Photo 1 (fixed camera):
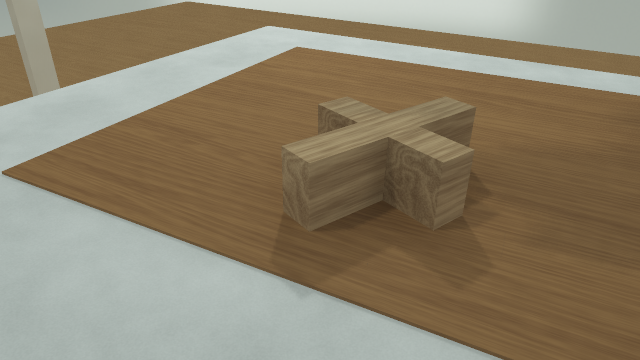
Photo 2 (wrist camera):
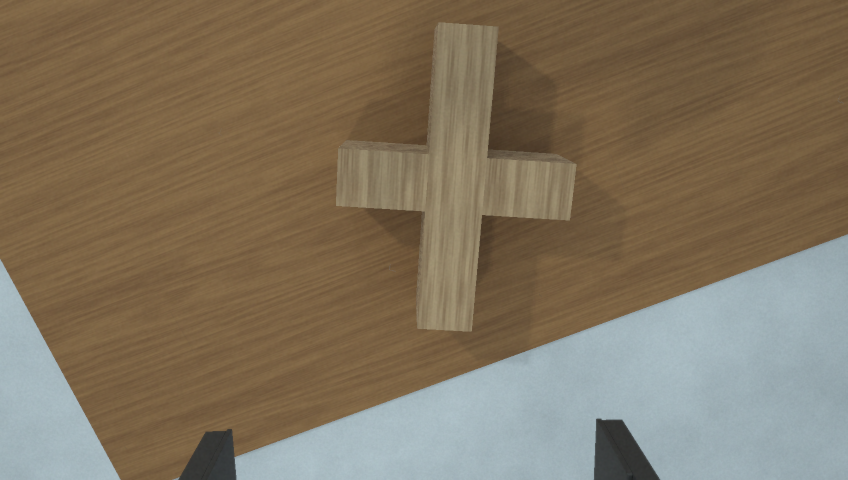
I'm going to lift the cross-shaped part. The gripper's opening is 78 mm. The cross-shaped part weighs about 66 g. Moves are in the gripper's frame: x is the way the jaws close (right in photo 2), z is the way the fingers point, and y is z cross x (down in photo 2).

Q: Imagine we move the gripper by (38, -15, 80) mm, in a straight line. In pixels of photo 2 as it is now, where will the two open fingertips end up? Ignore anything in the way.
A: (408, 289) and (645, 283)

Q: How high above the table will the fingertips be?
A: 54 mm

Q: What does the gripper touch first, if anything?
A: Nothing

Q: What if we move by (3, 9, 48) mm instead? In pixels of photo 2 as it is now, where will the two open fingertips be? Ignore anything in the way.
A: (287, 404) and (557, 396)
